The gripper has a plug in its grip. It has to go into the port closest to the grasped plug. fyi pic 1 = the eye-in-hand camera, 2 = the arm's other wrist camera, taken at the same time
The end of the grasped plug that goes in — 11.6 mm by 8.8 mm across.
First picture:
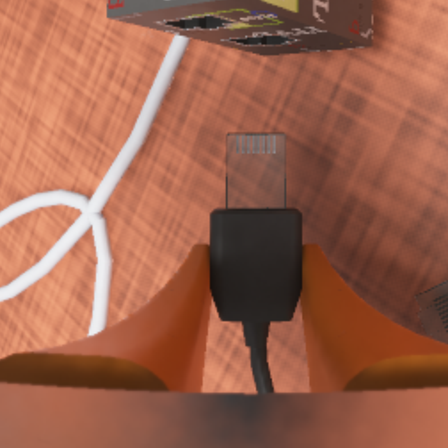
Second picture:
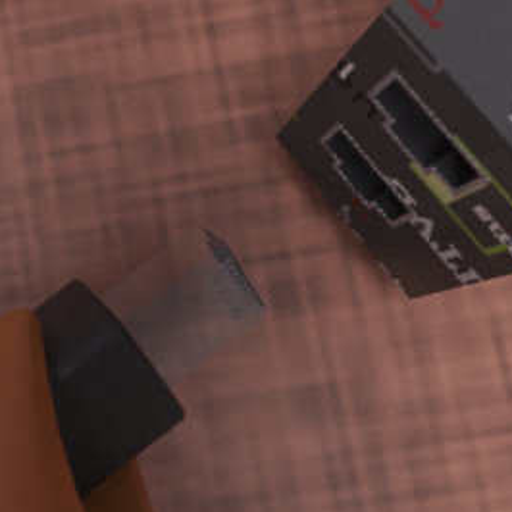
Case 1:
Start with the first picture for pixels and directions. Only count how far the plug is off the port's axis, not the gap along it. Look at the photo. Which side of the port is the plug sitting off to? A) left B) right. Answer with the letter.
A
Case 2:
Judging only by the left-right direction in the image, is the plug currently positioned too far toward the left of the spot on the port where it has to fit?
Yes
